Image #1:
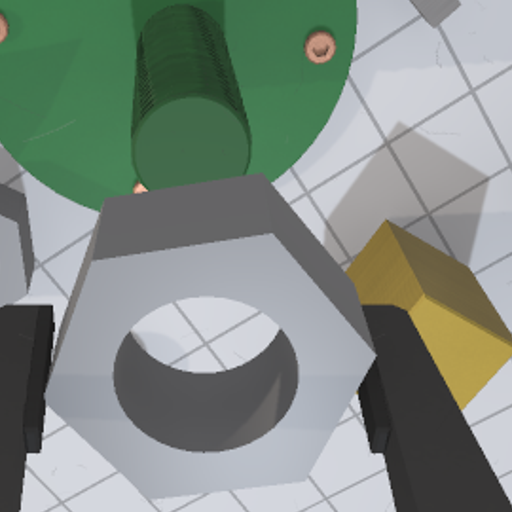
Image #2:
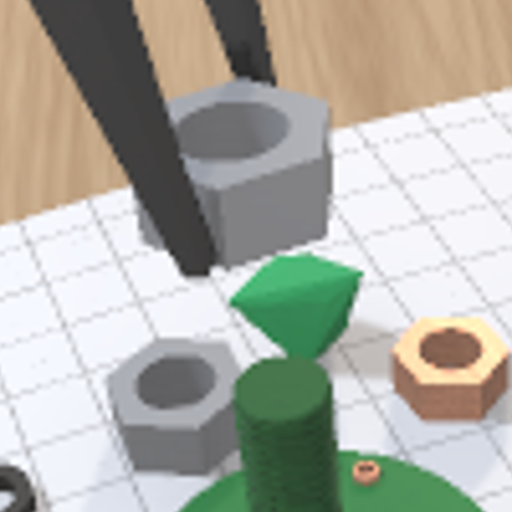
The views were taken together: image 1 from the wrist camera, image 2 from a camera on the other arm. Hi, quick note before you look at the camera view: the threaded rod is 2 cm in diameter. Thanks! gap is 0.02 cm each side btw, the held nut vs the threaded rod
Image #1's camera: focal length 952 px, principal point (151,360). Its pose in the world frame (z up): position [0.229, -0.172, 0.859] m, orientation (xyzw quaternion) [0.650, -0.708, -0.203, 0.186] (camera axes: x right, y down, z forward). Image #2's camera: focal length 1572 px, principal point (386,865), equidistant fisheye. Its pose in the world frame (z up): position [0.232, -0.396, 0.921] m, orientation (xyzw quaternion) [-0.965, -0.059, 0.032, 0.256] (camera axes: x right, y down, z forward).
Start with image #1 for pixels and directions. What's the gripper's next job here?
Swing the held nut's tail end 2° right, pivoting on its leading end. Move the held nut 4 mm toward the camera. Then guide it straight on.
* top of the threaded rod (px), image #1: (191,153)
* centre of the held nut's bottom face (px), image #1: (204,304)
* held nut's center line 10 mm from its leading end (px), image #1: (204,345)
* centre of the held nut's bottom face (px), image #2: (238,211)
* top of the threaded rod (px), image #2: (281,385)
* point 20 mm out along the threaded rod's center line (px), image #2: (273,307)
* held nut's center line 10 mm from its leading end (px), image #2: (233,164)
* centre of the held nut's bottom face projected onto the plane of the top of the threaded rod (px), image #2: (260,383)
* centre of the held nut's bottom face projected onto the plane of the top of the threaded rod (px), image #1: (191,179)
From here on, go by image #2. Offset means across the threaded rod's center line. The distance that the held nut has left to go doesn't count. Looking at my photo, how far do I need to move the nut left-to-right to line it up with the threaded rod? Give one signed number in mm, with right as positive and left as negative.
+4 mm
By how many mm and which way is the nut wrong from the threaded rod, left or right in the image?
4 mm left
